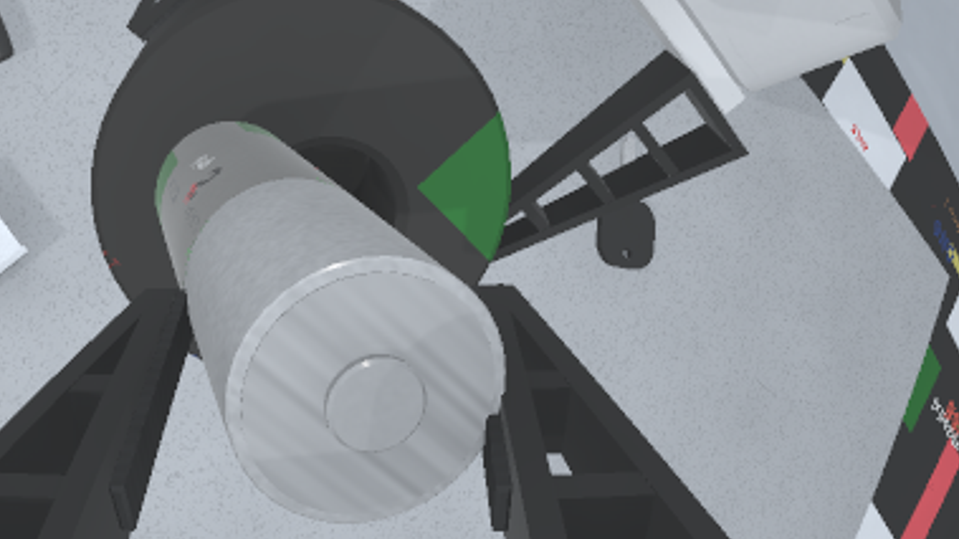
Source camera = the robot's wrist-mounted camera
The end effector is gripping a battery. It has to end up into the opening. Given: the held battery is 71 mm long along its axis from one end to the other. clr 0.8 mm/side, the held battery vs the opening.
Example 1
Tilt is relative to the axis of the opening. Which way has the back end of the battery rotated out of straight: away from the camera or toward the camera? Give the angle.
Toward the camera, 5°
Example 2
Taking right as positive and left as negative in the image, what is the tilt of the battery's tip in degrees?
-9°
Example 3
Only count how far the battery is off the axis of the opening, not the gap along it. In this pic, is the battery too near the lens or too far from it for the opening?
Too near
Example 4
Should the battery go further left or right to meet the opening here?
right
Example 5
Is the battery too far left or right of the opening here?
left
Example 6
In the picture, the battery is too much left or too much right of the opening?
Too much left
